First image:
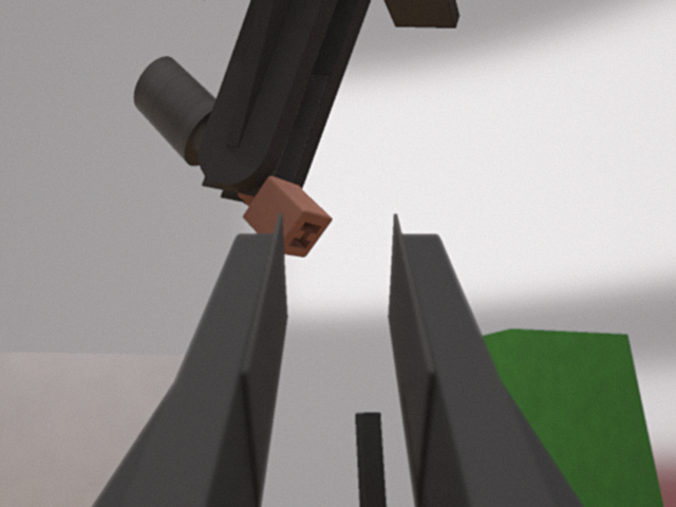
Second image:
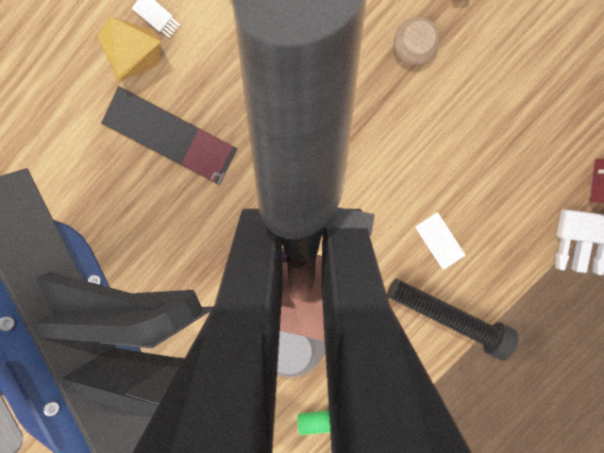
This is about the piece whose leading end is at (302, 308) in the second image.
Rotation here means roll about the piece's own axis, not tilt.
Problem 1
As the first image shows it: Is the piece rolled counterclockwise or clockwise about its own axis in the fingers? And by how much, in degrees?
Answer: Counterclockwise, 13°
